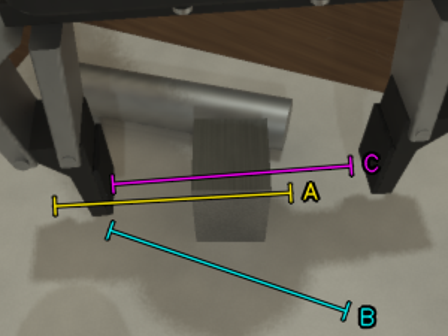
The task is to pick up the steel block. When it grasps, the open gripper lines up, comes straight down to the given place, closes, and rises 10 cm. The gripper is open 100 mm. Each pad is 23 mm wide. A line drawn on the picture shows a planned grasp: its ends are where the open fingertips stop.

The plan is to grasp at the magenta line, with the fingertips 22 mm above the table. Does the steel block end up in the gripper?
Yes.
